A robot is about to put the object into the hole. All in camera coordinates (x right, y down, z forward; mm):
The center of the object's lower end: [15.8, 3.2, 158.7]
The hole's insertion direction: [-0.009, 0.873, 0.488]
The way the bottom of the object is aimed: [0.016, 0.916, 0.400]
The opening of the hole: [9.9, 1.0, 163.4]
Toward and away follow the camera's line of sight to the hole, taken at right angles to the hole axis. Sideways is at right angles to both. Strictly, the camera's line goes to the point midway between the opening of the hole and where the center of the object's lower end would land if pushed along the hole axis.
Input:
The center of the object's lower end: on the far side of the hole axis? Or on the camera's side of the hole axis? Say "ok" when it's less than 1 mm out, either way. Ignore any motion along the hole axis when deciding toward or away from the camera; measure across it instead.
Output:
Camera's side
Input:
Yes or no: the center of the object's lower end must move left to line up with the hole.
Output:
Yes
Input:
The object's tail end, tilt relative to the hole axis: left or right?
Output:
Left
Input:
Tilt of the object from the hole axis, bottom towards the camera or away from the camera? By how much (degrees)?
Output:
5° towards
